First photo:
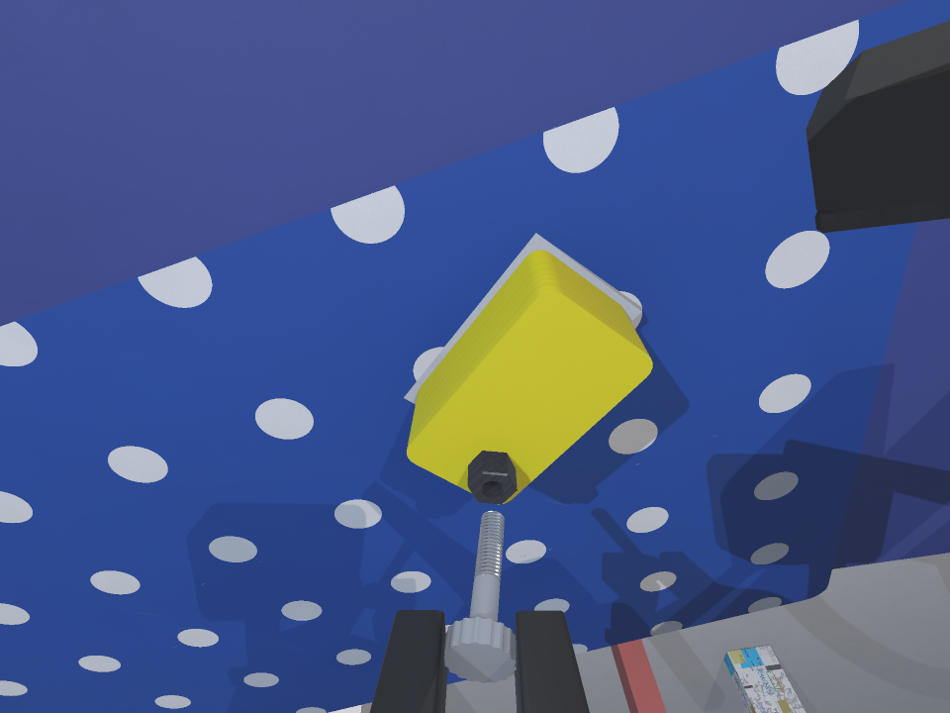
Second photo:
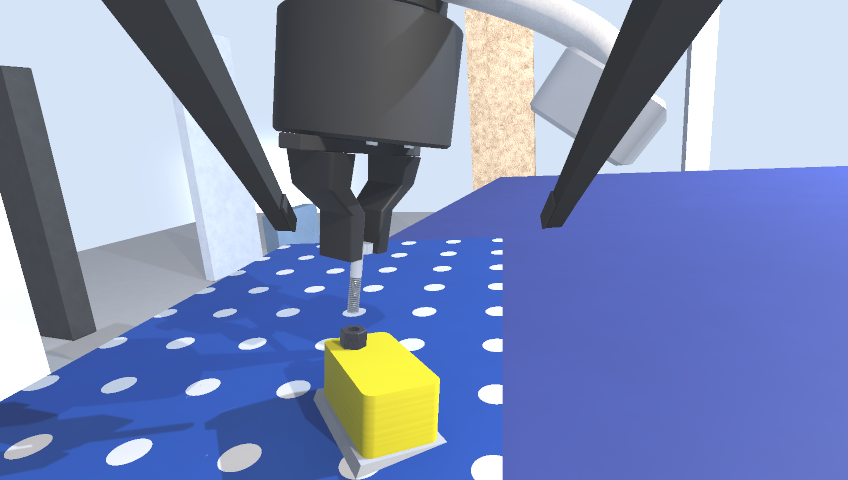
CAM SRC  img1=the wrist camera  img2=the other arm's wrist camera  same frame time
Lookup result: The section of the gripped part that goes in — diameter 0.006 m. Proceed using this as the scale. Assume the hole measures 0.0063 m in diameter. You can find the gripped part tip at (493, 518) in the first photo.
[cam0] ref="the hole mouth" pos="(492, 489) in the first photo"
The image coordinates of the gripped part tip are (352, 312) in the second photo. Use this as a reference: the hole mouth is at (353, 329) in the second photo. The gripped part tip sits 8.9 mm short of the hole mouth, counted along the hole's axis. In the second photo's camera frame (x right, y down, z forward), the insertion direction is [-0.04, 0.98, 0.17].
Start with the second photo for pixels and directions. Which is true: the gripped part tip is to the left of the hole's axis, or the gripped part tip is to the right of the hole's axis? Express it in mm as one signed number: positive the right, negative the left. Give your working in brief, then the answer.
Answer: Tip at (352, 312), hole at (353, 329)
Gap along the axis ≈ 8.9 mm
Pushed straight in, it lands at (352, 329)
Its miss has a component of 1.1 px to the left
Scale that way ≈ 2.02 px/mm
Offset = 1.1 / 2.02 = 0.5 mm
Answer: -0.5

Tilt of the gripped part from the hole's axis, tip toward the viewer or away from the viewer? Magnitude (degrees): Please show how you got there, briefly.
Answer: Tip at (352, 312)
20 mm back along its center line: (356, 272)
If it were straight, that would be at (353, 272)
The difference has a component of 0.7 px away from the viewer
At about 0.49 px/mm, that's 0.7 / 0.49 = 1.4 mm
Its tail end leans asin(1.4 / 20) = 4° that way, so its tip points toward the viewer
Answer: 4 degrees toward

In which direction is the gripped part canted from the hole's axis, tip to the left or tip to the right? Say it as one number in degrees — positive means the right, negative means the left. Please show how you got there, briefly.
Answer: Tip at (352, 312)
20 mm back along its center line: (356, 272)
If it were straight, that would be at (353, 272)
The difference has a component of 2.6 px to the right
At about 2.05 px/mm, that's 2.6 / 2.05 = 1.3 mm
Its tail end leans asin(1.3 / 20) = 4° that way, so its tip points to the left
Answer: -4

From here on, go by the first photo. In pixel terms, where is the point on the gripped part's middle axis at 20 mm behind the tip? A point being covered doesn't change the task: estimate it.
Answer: (486, 591)

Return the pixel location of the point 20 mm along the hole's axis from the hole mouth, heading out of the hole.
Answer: (493, 554)

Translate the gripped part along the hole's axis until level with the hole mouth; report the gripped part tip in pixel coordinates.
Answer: (492, 491)
